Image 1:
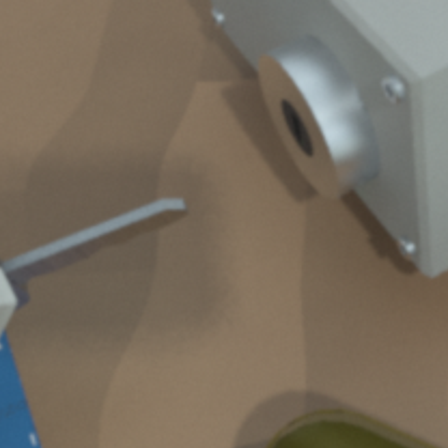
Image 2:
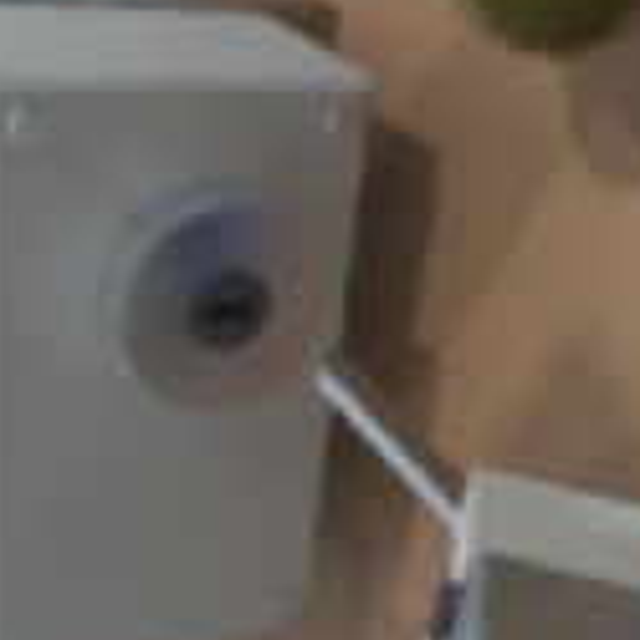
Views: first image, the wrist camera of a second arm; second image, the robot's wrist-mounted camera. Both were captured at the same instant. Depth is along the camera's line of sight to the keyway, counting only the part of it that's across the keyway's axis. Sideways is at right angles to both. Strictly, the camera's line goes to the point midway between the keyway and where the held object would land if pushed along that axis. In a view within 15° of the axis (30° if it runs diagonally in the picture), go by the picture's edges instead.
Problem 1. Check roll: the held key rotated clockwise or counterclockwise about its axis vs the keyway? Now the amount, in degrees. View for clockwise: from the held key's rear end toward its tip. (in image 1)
Hard to tell from this view: somewhere between 22.0° clockwise and 7.0° counterclockwise. I'd look again from closer, or from another side.

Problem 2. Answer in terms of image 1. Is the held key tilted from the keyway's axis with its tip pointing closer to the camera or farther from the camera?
closer

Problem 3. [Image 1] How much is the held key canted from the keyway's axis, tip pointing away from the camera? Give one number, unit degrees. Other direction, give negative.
-18.6

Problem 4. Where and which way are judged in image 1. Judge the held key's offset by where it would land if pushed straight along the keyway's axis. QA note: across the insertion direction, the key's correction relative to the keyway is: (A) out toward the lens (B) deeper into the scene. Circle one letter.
B

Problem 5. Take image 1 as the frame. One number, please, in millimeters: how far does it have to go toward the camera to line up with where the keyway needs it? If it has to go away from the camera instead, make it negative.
-3.6 mm

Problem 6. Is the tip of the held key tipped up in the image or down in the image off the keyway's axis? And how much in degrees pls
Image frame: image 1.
4.6° down

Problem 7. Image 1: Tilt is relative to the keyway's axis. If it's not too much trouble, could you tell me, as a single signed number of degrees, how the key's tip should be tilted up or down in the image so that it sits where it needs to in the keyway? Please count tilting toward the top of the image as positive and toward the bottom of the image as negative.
+4.6°

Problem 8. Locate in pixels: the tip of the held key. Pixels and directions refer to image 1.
x=185, y=206

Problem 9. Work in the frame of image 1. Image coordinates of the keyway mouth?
x=297, y=128

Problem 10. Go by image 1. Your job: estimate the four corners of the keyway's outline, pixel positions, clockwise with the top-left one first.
x=291, y=111, x=298, y=119, x=303, y=144, x=296, y=136

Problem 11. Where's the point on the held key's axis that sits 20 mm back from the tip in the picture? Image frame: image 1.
x=82, y=247

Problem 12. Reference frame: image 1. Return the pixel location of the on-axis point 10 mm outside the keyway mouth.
x=251, y=150

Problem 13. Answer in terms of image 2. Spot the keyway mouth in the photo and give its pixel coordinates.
x=229, y=310

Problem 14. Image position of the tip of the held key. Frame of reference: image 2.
x=325, y=356

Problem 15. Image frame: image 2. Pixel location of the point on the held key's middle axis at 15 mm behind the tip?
x=398, y=435

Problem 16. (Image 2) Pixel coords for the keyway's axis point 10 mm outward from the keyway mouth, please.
x=262, y=341

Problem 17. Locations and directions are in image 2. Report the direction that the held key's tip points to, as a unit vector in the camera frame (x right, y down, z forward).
[-0.65, -0.65, 0.39]

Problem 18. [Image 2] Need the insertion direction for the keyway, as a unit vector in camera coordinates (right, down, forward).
[-0.58, -0.47, 0.66]

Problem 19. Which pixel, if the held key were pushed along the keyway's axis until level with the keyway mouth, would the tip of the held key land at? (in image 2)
x=232, y=275

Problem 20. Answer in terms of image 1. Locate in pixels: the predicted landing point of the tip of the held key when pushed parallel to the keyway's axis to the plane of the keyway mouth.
x=310, y=144
